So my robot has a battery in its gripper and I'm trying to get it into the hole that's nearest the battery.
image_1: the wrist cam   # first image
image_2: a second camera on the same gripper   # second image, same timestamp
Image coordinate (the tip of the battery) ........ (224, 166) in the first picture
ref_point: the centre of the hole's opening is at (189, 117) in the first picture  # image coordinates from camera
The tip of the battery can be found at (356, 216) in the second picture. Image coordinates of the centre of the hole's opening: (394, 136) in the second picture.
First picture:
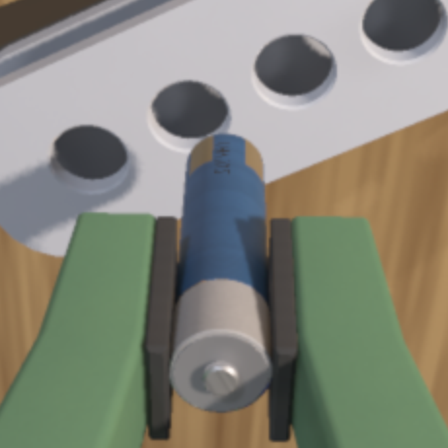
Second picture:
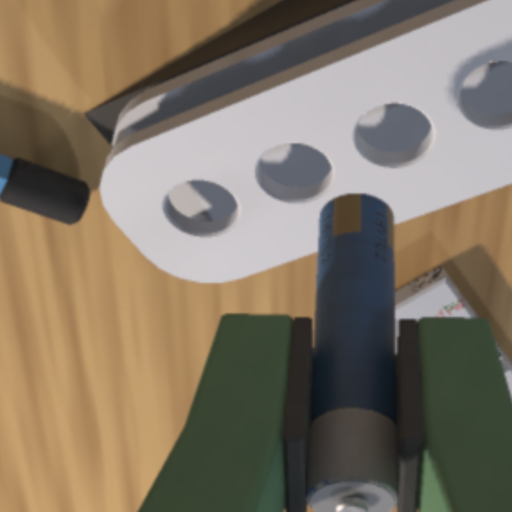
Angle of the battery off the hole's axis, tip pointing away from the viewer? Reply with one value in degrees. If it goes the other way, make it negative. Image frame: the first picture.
4.7
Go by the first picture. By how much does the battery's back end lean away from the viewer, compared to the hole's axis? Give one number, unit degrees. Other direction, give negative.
-4.7
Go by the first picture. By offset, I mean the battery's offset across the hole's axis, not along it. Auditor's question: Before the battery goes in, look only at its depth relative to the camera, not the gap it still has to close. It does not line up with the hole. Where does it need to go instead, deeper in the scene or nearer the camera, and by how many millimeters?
Deeper in the scene, 2.0 mm
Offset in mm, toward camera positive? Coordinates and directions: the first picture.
2.0 mm
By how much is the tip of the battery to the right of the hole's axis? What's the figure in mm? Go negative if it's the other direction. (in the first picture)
5.4
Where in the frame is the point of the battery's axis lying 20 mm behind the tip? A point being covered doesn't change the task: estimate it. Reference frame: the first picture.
(223, 246)
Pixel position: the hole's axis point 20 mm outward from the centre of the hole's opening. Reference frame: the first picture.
(183, 193)
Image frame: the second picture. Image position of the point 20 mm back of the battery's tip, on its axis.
(354, 331)
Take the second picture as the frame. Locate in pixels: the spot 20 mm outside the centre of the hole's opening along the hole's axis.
(396, 226)
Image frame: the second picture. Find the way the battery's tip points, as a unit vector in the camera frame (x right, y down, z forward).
[0.00, -0.74, 0.67]
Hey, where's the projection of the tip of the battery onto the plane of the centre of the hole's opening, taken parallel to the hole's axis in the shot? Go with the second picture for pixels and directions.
(358, 144)
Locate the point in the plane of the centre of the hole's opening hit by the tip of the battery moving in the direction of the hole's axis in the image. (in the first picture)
(225, 107)
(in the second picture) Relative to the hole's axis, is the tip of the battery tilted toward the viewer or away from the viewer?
Toward
